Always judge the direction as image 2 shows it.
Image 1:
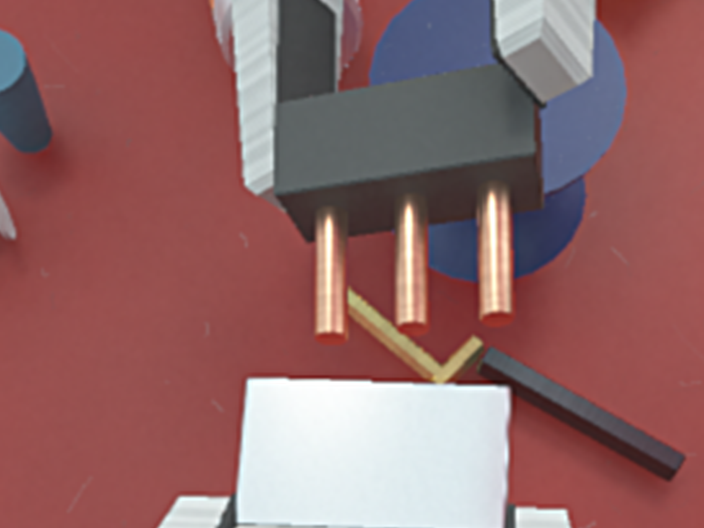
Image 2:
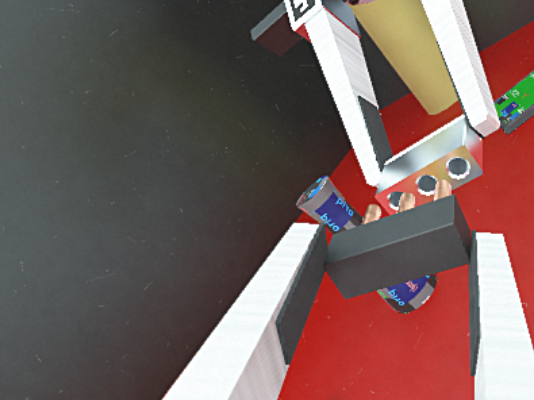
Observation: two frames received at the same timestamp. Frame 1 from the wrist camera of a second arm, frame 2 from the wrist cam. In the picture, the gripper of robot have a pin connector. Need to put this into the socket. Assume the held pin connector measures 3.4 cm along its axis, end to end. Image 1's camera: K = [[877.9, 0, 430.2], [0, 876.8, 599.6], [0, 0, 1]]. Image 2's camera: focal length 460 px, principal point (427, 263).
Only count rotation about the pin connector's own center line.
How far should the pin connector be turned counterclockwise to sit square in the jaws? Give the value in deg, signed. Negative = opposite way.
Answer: -24.0
